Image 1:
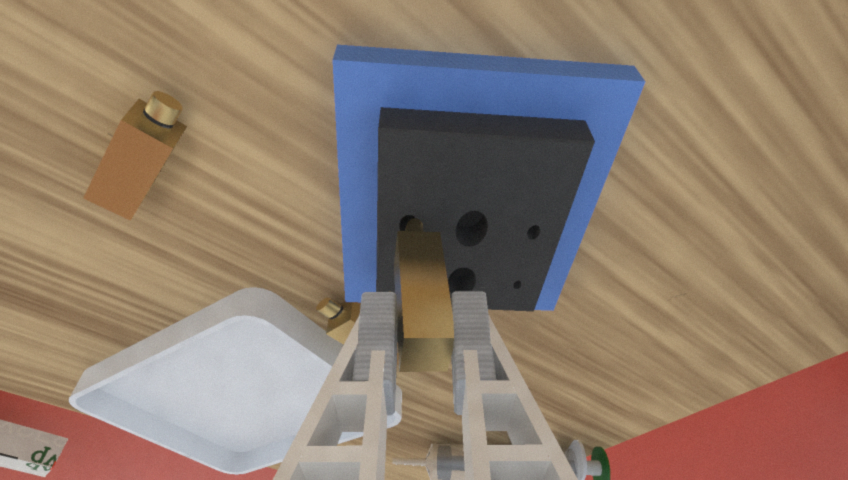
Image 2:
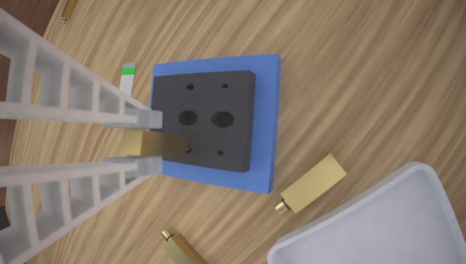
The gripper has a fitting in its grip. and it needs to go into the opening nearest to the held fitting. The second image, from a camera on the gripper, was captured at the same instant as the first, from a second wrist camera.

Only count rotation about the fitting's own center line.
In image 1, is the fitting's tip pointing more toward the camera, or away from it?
away
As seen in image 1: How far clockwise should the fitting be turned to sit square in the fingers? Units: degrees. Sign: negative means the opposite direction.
-7
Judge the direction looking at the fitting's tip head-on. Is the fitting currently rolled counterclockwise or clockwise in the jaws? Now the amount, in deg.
counterclockwise, 7 degrees
